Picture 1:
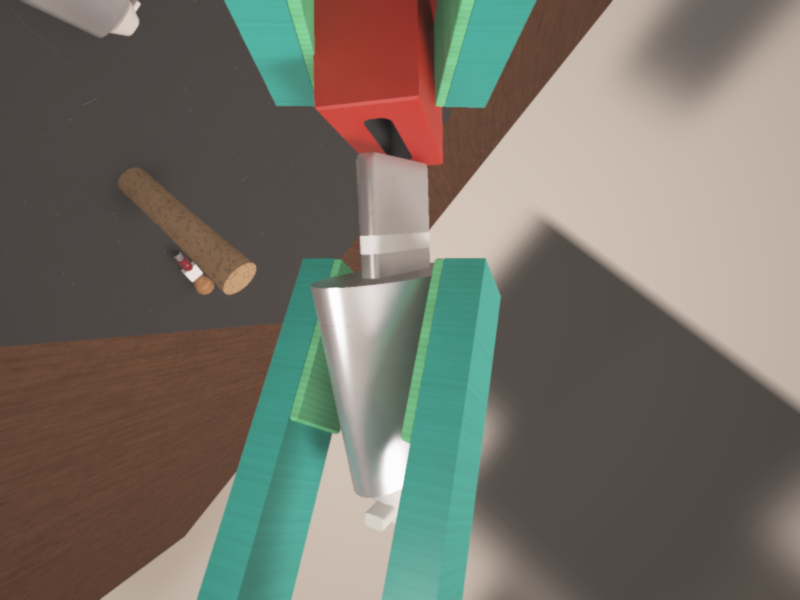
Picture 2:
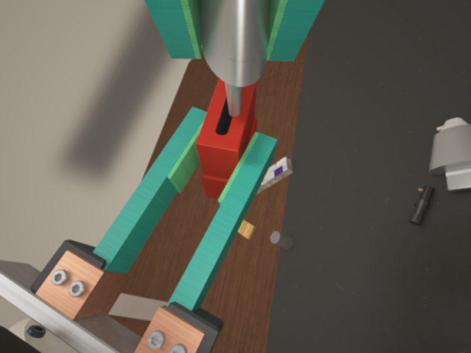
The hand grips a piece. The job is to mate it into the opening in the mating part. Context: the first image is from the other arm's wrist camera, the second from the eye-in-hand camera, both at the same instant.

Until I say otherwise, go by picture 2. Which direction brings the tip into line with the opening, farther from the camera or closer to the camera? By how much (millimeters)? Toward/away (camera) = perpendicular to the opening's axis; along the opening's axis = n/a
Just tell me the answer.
Closer, 5.6 mm
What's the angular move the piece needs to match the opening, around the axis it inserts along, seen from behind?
19 degrees clockwise
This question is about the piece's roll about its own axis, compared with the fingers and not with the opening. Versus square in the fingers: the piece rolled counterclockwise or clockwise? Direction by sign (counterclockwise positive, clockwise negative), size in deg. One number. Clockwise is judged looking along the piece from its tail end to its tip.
7
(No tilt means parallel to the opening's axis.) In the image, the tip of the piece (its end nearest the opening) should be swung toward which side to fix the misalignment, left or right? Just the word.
right
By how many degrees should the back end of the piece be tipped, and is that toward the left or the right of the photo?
3°, toward the left.
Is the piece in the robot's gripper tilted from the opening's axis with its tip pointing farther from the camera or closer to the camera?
Closer
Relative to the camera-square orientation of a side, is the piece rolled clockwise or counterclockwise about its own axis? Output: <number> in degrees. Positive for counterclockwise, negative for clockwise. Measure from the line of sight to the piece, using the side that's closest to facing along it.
6
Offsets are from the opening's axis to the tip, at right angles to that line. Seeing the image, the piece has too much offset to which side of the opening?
The right
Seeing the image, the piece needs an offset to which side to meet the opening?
The left
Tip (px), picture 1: [394, 159]
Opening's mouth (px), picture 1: [390, 142]
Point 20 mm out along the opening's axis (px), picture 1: [392, 240]
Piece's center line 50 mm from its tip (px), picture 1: [403, 379]
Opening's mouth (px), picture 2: [228, 111]
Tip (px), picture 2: [232, 97]
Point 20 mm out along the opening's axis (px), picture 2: [225, 72]
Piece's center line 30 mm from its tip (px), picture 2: [232, 23]
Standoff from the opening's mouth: 1.8 mm
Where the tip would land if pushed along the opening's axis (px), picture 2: [232, 100]
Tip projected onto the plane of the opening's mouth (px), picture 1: [394, 151]
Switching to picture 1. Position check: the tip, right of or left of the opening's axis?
Right
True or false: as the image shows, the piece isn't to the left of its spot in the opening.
True
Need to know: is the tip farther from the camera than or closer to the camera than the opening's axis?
Farther
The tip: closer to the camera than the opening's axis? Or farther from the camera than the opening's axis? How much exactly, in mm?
Farther, 5.9 mm
